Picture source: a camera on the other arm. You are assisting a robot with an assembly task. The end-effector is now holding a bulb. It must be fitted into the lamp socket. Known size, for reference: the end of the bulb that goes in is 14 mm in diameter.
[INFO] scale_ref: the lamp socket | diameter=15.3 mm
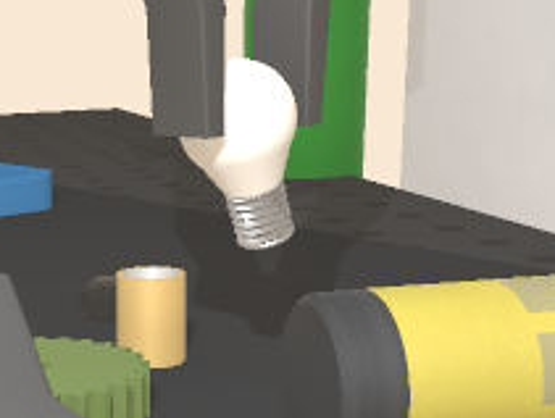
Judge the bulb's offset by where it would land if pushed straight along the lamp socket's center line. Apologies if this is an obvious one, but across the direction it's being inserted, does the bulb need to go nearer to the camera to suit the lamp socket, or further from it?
further
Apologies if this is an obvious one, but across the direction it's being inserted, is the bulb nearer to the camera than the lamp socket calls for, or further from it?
nearer
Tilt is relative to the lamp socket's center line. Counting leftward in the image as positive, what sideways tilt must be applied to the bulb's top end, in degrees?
-14.2°
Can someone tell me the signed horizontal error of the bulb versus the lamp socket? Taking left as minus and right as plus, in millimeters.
+28.4 mm
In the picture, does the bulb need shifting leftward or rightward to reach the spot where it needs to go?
It needs shifting leftward.
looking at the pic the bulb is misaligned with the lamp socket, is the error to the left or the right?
to the right
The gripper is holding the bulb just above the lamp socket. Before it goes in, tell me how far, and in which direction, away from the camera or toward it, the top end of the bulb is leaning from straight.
15.9 degrees, toward the camera
